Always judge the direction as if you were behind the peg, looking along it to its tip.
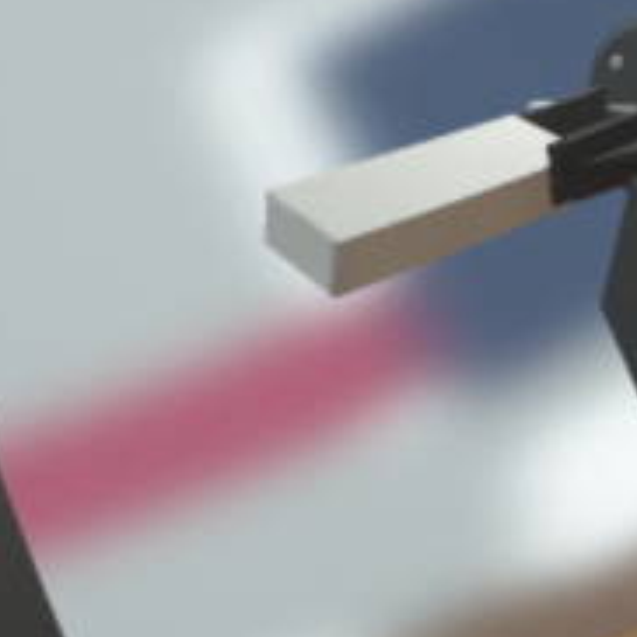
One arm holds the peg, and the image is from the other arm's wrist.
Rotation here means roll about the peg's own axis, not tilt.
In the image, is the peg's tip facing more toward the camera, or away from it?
toward

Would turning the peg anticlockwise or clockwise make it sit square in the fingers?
clockwise
